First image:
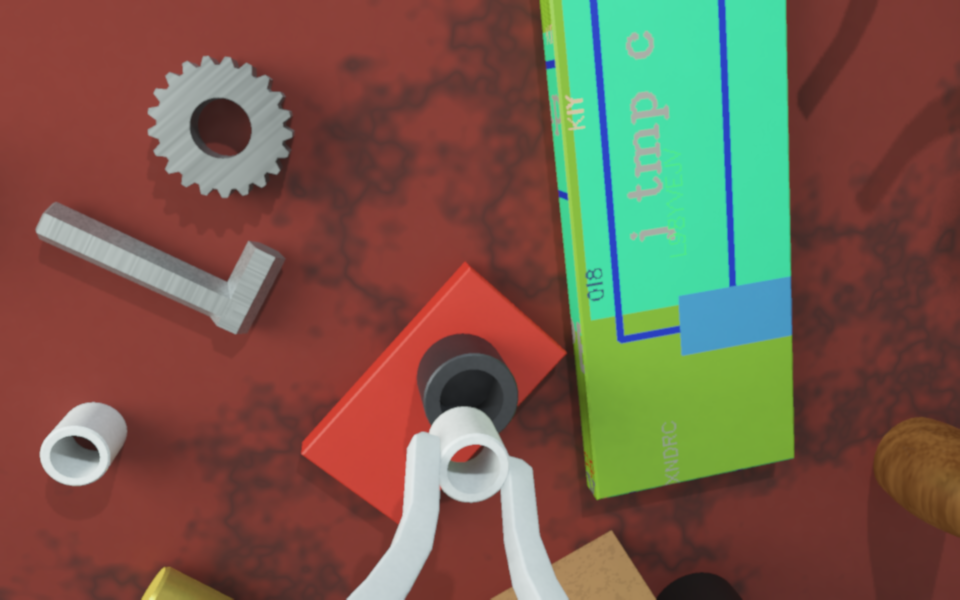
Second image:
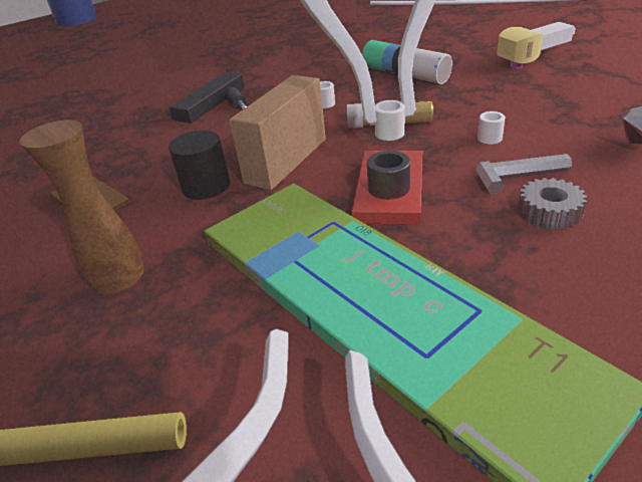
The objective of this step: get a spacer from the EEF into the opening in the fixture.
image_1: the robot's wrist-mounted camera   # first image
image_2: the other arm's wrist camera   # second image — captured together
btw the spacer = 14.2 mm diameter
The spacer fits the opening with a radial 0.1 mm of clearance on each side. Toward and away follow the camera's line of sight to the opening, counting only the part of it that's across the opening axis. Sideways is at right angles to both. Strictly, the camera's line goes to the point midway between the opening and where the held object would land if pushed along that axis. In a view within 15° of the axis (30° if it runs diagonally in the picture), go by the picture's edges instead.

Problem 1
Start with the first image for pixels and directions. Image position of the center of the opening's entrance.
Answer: [471, 400]

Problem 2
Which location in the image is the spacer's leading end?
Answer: [462, 439]

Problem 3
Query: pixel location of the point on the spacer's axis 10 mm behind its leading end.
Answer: [470, 459]

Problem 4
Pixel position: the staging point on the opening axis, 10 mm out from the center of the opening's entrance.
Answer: [479, 417]

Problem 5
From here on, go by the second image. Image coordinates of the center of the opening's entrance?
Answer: [388, 160]

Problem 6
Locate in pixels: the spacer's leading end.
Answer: [389, 133]

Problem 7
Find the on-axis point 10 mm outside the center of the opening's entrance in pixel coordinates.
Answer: [388, 142]

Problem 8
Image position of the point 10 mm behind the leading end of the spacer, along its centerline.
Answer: [389, 114]

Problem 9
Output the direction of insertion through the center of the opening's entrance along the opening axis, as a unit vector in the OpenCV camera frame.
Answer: [0.10, 0.78, 0.62]

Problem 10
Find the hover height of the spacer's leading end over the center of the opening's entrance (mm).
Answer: 12 mm

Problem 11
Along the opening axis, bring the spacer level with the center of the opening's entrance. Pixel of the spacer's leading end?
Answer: [390, 155]

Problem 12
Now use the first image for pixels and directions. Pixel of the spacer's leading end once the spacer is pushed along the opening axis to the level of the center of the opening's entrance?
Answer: [453, 416]

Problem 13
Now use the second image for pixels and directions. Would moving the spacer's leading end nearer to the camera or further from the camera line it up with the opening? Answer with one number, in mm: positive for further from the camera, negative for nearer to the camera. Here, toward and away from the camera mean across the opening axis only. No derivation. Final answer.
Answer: -5

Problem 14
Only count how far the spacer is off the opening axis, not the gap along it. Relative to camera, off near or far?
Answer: Far

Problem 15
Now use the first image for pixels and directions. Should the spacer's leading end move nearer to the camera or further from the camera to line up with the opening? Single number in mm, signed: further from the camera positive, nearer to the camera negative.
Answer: -2
